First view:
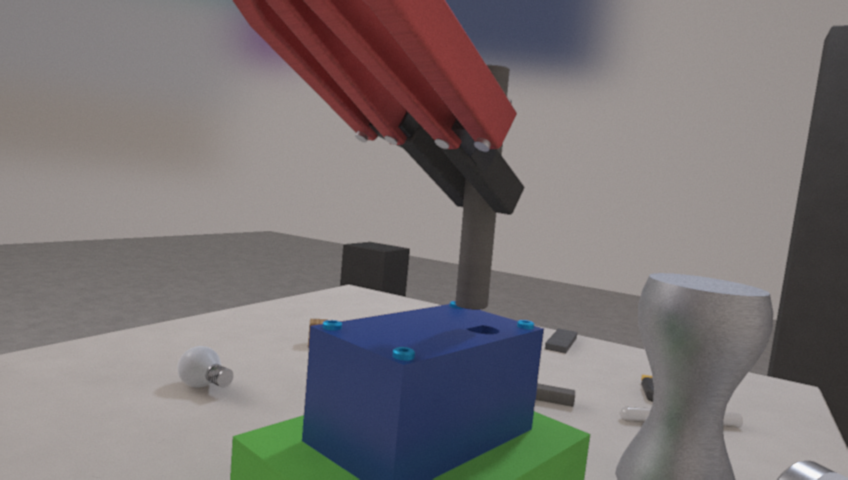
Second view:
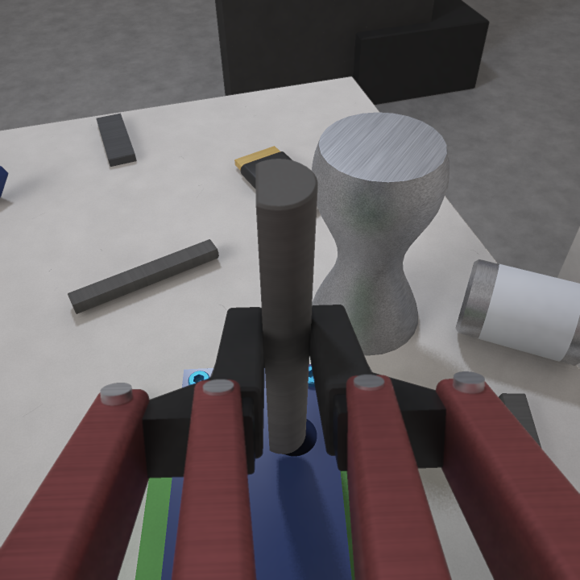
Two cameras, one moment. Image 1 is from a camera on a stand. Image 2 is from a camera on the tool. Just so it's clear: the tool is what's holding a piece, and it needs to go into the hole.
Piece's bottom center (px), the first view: (471,305)
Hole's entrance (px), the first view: (482,329)
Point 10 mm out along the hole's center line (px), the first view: (485,304)
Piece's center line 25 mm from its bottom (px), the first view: (476,241)
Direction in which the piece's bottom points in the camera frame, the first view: [-0.07, 0.98, 0.17]
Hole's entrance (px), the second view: (294,435)
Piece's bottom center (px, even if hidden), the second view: (282,432)
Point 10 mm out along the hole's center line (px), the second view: (293,417)
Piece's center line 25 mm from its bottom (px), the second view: (281,385)
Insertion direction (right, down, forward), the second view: [0.02, 0.70, 0.72]
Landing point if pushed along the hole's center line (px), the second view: (283,449)
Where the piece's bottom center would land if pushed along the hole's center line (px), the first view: (468,328)
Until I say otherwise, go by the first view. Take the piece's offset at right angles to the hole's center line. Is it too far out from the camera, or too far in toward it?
Too far in toward the camera, 2 mm.
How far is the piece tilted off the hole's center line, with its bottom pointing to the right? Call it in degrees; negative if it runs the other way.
1.1
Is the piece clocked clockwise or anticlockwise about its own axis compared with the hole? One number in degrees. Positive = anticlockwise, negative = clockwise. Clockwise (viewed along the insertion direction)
0.0
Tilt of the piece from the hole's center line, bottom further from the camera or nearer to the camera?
Further
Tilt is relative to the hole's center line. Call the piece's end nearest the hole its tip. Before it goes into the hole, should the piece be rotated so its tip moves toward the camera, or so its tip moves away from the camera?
It should be rotated so its tip moves toward the camera.
